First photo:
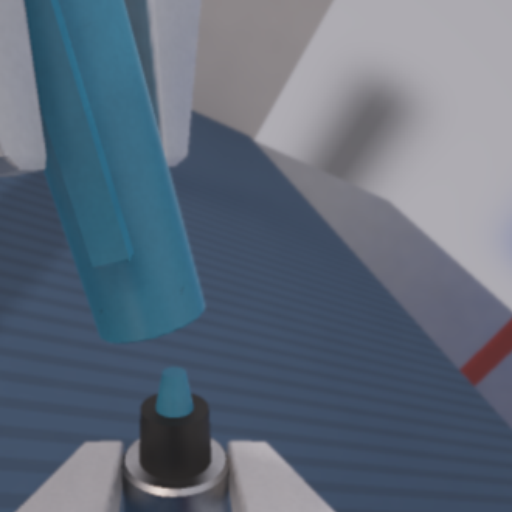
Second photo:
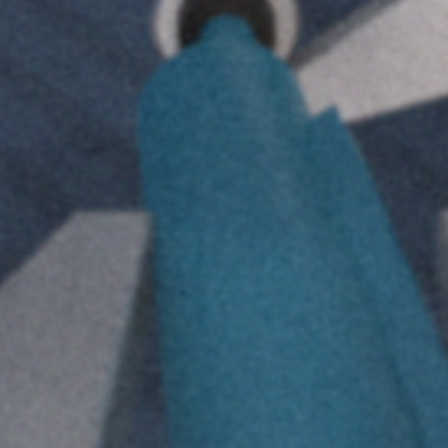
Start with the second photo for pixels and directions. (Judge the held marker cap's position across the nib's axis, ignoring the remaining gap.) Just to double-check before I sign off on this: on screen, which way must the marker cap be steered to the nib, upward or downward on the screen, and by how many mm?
Upward, 3.9 mm
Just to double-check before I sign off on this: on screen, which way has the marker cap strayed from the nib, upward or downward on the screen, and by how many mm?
Downward, 3.9 mm
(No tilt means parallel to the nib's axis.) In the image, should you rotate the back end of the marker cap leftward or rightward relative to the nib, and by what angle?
Leftward, 6°
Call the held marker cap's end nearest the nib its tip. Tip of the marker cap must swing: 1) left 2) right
2
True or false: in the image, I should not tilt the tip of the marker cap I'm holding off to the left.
True
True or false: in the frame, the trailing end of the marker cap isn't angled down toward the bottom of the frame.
False
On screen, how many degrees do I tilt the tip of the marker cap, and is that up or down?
13°, down
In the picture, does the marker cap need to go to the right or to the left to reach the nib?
It needs to go to the right.
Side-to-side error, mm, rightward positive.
-0.7 mm
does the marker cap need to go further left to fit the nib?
no
